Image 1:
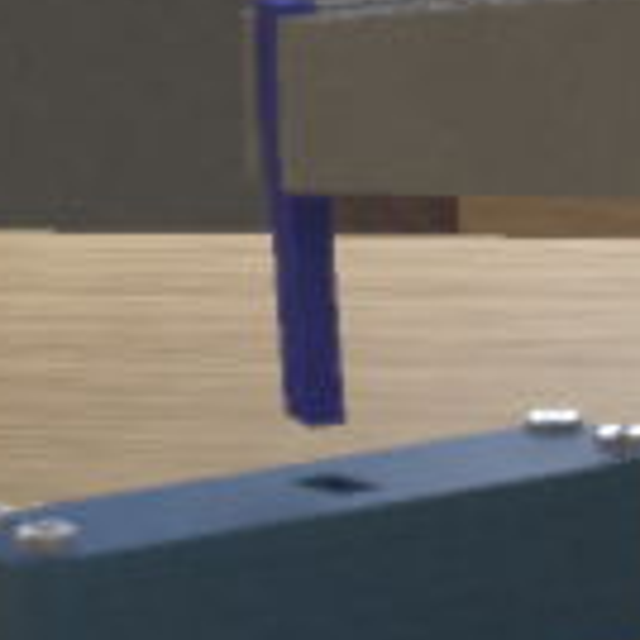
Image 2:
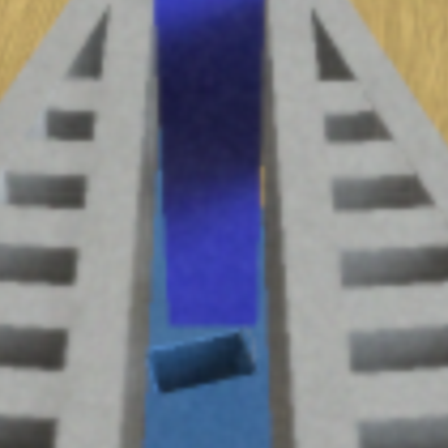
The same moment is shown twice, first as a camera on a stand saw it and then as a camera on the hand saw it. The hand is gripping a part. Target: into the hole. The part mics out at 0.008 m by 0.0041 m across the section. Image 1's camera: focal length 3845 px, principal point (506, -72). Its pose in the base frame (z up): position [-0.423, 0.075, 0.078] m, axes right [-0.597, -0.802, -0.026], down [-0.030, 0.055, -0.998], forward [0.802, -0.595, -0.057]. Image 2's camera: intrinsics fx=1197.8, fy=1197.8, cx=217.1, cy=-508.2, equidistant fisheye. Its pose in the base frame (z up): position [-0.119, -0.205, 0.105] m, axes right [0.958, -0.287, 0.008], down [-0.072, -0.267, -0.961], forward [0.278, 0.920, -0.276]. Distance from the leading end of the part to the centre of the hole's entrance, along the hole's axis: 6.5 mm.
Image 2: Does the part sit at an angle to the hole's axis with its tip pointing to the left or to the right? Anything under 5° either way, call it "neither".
neither
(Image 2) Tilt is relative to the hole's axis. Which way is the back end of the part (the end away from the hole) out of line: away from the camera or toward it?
Away from the camera
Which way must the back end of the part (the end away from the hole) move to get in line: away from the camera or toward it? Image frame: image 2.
Toward it
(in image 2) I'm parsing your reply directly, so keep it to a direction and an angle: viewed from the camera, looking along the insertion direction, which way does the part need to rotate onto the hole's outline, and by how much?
counterclockwise 16.7°
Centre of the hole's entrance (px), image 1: (336, 484)
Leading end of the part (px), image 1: (315, 420)
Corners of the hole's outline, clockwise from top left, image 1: (290, 481), (332, 474), (383, 487), (340, 494)
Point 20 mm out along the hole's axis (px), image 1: (330, 289)
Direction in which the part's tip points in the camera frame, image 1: [0.06, 0.99, 0.08]
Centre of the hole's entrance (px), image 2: (199, 361)
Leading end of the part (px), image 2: (212, 312)
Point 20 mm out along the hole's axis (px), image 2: (199, 242)
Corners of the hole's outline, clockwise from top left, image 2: (146, 350), (237, 331), (254, 371), (160, 392)
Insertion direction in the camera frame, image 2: [-0.01, 0.96, 0.28]
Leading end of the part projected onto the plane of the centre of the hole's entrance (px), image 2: (212, 347)
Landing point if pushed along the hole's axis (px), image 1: (316, 483)
